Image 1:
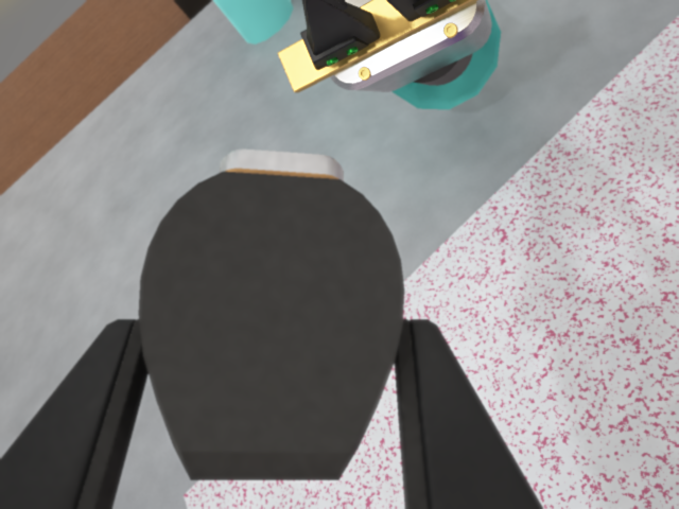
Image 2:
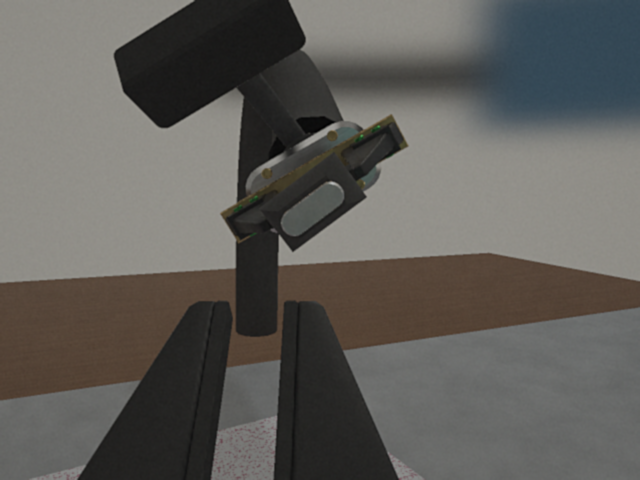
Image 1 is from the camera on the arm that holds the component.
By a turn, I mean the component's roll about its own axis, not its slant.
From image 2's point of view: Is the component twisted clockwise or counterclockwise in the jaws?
counterclockwise
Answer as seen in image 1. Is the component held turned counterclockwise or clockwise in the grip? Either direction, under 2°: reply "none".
clockwise
